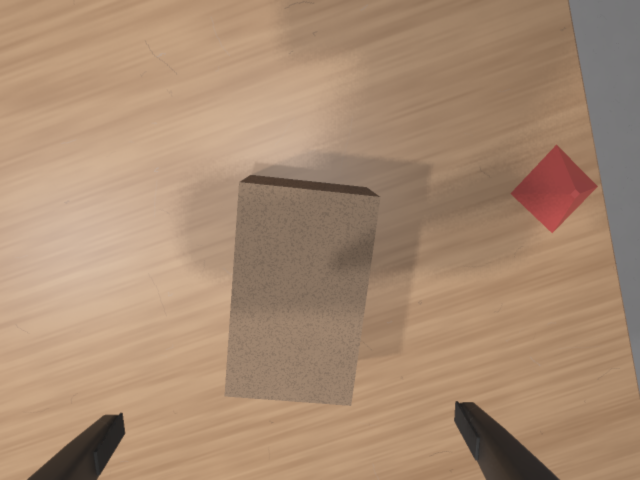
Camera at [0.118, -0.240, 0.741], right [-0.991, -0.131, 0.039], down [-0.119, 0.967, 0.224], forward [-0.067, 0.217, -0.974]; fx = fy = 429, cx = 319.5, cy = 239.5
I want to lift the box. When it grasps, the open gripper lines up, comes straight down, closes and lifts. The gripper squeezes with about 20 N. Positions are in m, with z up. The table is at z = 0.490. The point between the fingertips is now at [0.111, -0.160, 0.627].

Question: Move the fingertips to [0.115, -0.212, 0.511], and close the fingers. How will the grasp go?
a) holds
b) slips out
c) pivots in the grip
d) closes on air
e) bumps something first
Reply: a
